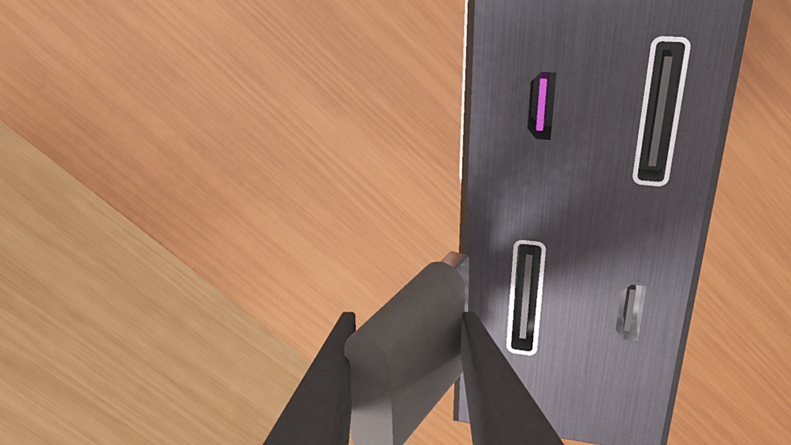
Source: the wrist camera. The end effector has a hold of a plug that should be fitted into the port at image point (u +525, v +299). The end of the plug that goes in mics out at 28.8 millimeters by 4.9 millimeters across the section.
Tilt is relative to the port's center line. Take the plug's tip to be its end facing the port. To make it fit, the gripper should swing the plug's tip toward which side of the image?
Left
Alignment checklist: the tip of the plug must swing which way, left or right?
left
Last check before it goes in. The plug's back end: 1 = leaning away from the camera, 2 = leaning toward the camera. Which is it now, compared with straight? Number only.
1
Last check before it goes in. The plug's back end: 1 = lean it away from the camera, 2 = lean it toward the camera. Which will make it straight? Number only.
2
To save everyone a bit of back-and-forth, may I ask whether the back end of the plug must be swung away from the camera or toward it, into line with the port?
Toward
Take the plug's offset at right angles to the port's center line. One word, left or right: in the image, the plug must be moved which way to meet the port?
right
